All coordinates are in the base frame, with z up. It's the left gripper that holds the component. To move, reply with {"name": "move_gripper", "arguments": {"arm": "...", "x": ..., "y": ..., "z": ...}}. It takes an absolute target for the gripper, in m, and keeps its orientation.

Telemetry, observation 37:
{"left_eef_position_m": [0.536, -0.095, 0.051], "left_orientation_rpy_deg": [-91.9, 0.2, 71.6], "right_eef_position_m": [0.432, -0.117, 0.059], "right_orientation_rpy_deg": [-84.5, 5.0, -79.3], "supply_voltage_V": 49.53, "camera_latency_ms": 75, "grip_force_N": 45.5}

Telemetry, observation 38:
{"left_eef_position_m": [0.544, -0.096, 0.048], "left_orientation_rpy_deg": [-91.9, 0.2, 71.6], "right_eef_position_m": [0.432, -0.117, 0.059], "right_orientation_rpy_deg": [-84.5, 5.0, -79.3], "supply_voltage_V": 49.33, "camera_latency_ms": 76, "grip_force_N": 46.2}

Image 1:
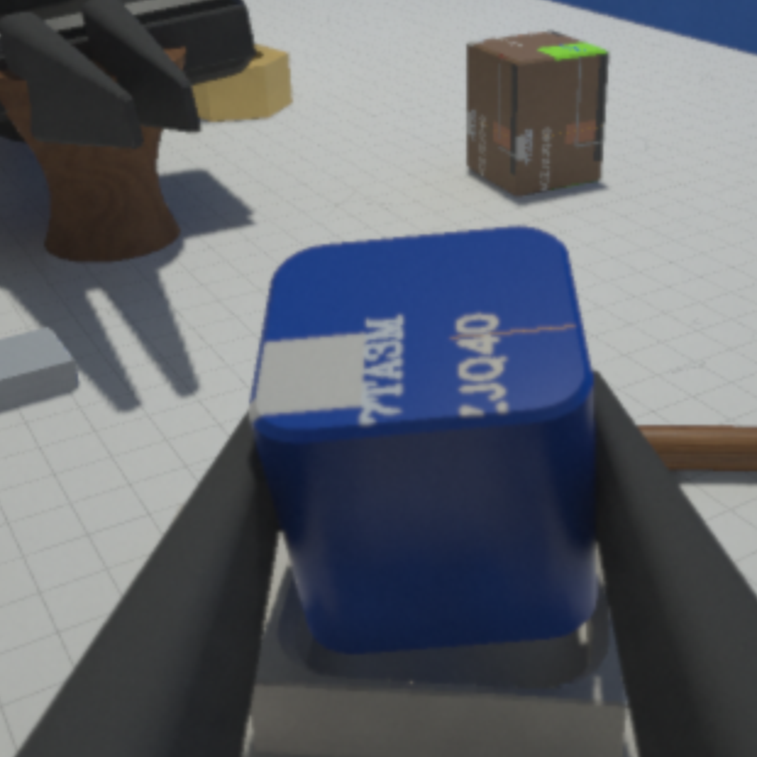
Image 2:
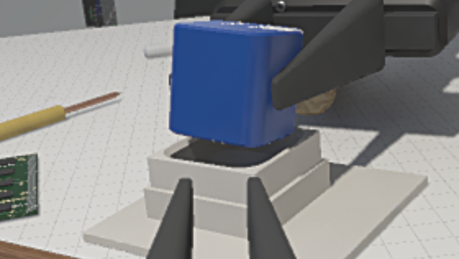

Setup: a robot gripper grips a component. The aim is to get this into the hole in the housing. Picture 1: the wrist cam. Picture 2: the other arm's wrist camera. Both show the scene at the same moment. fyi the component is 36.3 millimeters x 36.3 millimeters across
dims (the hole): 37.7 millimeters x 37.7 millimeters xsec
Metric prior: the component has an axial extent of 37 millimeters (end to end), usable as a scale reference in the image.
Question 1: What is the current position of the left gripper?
[0.544, -0.096, 0.048]
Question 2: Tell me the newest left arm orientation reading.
[-91.9, 0.2, 71.6]
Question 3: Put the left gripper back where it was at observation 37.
{"name": "move_gripper", "arguments": {"arm": "left", "x": 0.536, "y": -0.095, "z": 0.051}}
